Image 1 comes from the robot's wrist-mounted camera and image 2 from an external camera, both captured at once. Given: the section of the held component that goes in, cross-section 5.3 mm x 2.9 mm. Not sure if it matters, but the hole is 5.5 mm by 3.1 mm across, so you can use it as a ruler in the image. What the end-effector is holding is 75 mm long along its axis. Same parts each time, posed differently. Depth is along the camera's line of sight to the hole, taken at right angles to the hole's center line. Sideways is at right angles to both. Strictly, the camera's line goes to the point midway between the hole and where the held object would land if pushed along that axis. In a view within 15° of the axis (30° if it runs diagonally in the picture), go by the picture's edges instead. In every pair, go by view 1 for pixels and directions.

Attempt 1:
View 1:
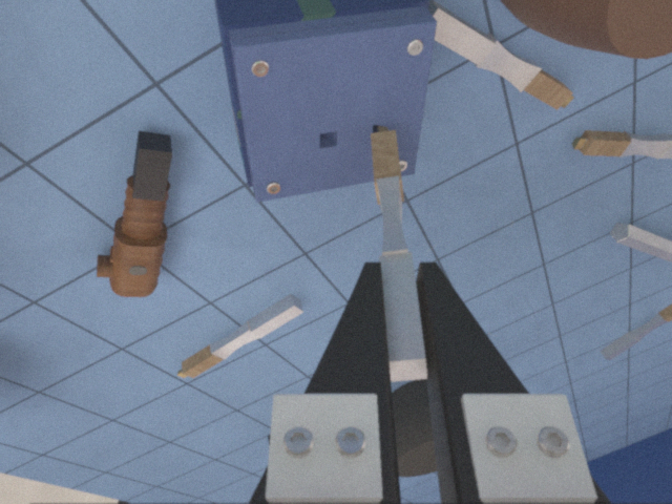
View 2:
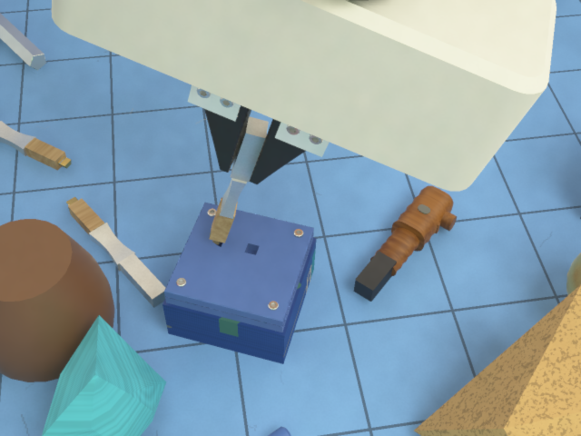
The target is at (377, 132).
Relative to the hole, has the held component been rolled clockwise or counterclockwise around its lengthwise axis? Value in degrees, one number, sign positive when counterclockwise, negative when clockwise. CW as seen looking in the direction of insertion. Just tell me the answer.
+10.4
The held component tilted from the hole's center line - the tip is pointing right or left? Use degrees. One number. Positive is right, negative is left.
+13.3

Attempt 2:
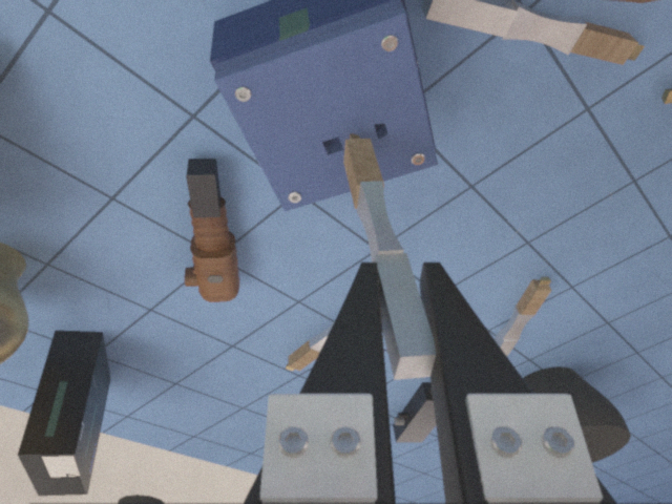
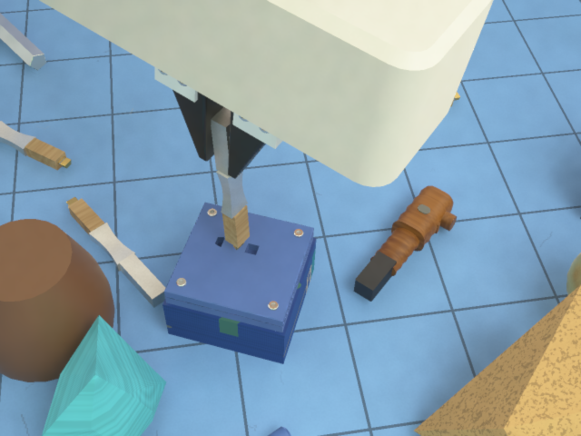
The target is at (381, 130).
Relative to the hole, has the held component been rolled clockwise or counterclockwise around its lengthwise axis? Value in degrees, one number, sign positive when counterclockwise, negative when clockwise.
-21.3
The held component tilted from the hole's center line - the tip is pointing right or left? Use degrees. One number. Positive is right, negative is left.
-1.8

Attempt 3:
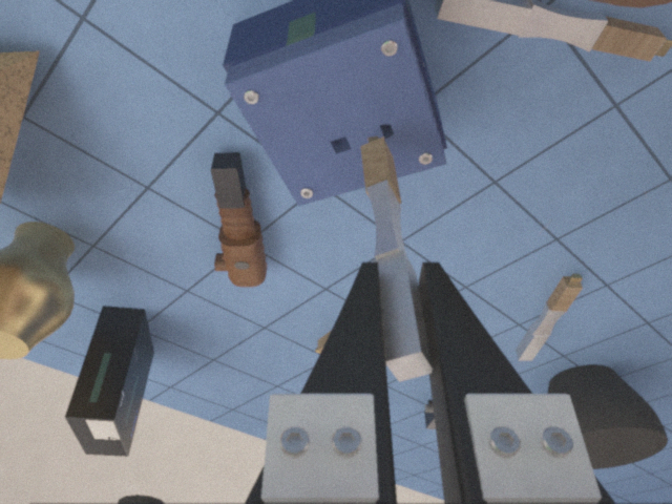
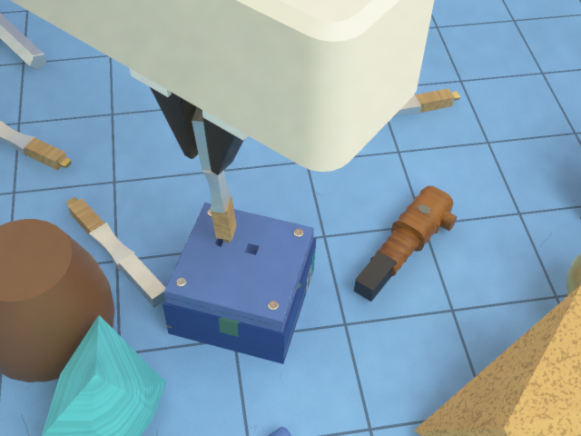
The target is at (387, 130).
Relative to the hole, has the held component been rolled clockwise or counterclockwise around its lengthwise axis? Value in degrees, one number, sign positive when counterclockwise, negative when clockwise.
+4.3
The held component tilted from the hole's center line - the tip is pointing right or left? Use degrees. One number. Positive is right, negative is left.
-2.3

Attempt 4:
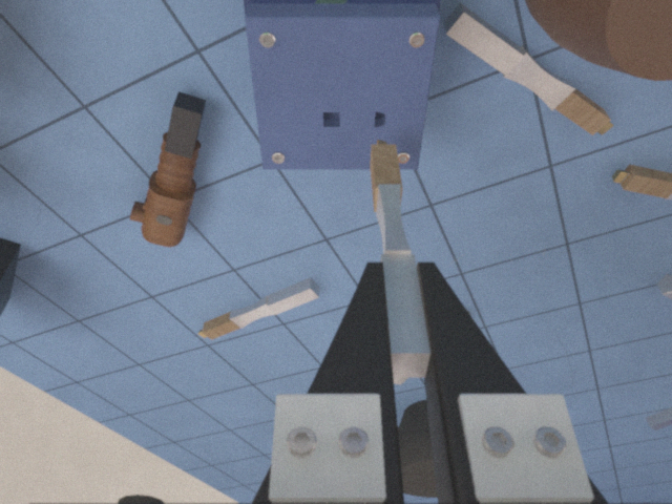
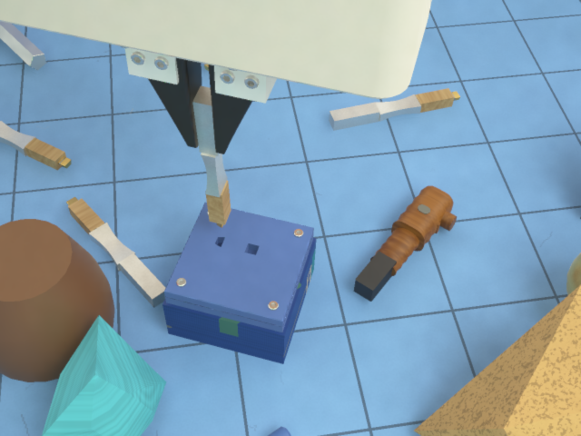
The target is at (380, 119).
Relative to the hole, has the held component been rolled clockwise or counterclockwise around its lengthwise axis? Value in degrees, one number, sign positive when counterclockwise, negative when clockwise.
0.0
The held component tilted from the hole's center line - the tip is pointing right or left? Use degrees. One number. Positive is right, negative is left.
-0.5

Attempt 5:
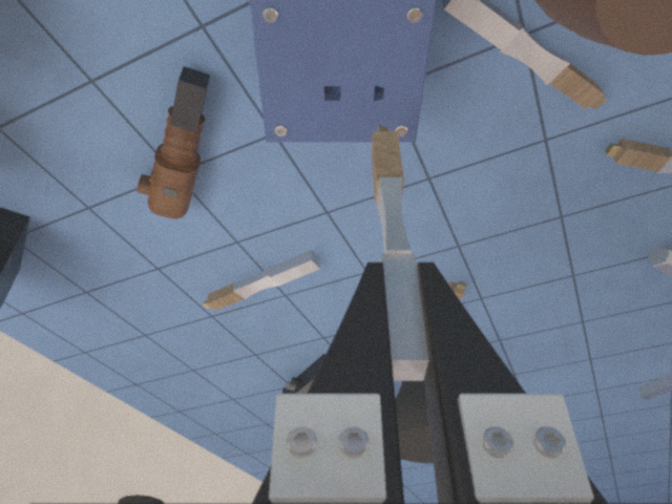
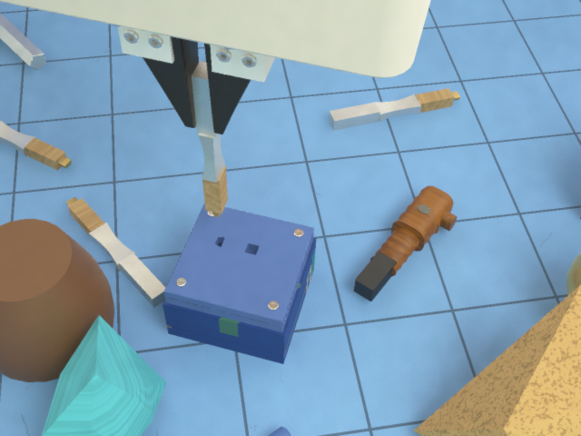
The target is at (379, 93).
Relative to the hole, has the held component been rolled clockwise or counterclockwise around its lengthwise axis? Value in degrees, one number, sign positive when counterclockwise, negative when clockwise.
0.0
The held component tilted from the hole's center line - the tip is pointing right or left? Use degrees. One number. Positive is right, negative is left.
0.0

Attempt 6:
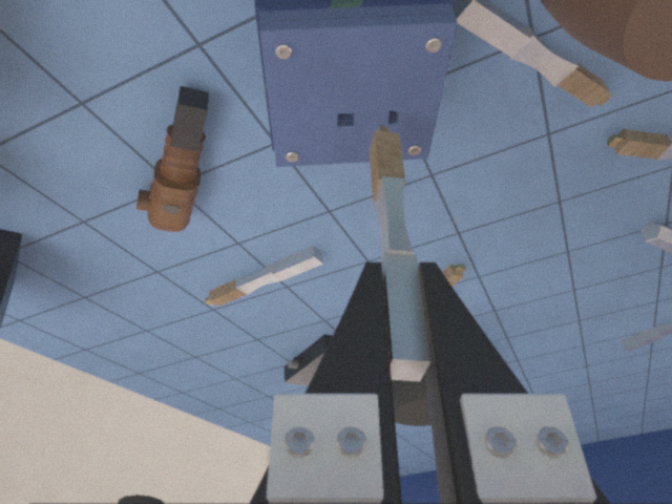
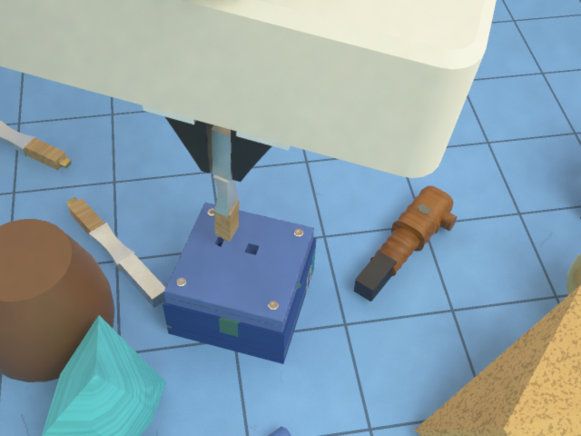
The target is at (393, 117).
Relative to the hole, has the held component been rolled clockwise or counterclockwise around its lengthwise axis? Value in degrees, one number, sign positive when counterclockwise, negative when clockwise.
-7.9
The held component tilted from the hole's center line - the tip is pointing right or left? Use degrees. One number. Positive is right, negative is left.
+2.9
